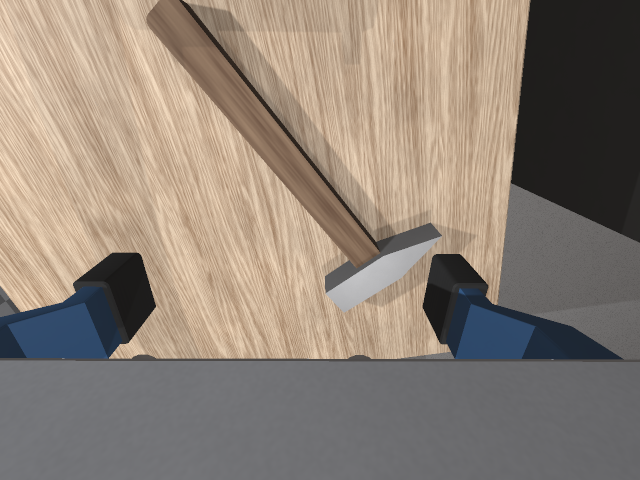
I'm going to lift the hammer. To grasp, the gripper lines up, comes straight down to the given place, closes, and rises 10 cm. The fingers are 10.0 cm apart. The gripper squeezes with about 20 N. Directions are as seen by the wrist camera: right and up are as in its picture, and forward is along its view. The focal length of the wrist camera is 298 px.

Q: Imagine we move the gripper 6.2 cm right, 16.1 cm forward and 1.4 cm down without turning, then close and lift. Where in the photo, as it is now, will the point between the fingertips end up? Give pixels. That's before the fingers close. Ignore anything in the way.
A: [375, 272]

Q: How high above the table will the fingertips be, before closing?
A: 3.2 cm

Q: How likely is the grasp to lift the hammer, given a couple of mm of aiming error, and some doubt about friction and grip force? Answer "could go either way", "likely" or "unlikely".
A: unlikely
